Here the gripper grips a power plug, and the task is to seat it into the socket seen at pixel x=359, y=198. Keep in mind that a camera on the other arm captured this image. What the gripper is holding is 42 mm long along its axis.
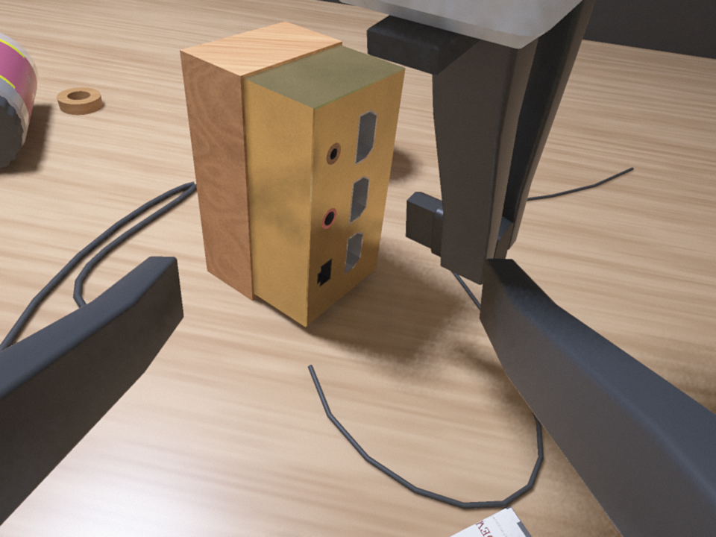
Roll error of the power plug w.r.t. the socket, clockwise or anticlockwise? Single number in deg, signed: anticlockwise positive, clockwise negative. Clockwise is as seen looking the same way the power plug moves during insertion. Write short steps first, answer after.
Across its tip, its midline runs from [405, 219] to [420, 204]
Matched to the socket, that would run from [405, 217] to [419, 206]
So it's rolled about 10° anticlockwise
Answer: 10
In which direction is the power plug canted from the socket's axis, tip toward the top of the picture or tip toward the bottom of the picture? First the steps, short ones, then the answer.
Tip at [412, 211]
30 mm back along its center line: [475, 239]
If it were straight, that would be at [474, 241]
The difference has a component of 2.0 px toward the top of the picture
At about 2.49 px/mm, that's 2.0 / 2.49 = 0.8 mm
Its rear end leans asin(0.8 / 30) = 2° that way, so its tip points toward the bottom of the picture
Answer: Down
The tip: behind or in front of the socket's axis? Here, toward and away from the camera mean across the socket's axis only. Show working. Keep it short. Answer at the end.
Tip at [412, 211], socket at [359, 198]
Gap along the axis ≈ 30.3 mm
Pushed straight in, it lands at [356, 184]
Its miss has a component of 8.4 px toward the viewer
Scale that way ≈ 1.02 px/mm
Offset = 8.4 / 1.02 = 8.2 mm
Answer: In front
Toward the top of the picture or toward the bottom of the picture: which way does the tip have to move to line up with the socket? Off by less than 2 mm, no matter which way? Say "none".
Down
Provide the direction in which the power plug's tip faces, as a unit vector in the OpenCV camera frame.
[-0.80, -0.42, 0.43]
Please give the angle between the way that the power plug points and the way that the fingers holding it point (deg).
90
